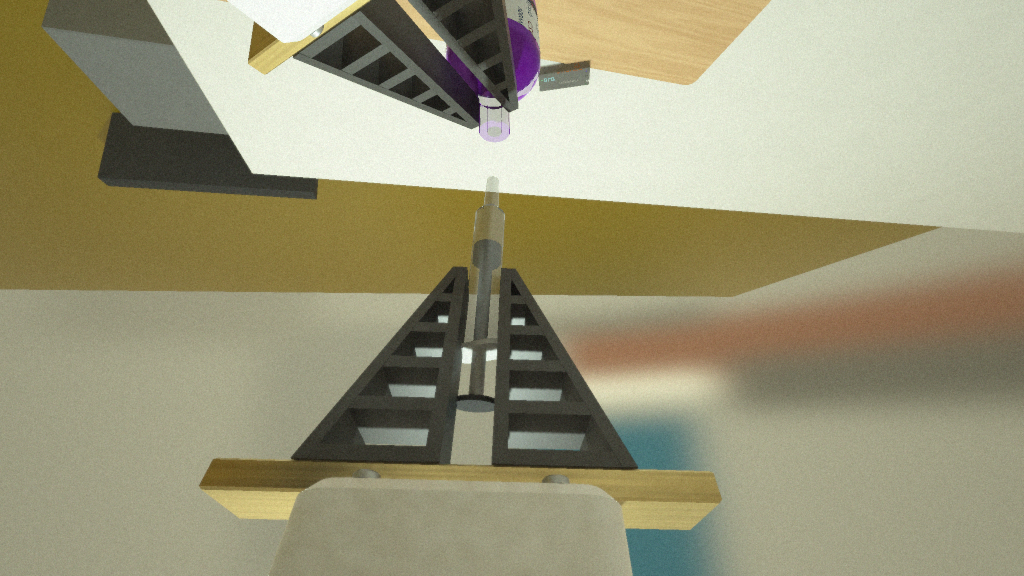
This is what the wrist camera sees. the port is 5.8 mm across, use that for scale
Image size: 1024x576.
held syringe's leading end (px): [493, 180]
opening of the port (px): [494, 131]
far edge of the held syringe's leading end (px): [493, 184]
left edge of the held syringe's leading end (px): [487, 180]
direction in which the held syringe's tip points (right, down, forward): [0.03, -0.86, 0.51]
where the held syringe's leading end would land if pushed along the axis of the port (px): [492, 133]

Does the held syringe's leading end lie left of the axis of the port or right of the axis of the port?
left

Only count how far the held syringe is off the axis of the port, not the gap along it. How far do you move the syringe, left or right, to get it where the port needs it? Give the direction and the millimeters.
1 mm right

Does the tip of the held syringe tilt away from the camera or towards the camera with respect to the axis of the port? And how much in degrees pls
away, 10 deg

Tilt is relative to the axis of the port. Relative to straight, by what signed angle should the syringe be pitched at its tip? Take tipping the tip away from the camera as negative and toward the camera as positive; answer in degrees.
+10°
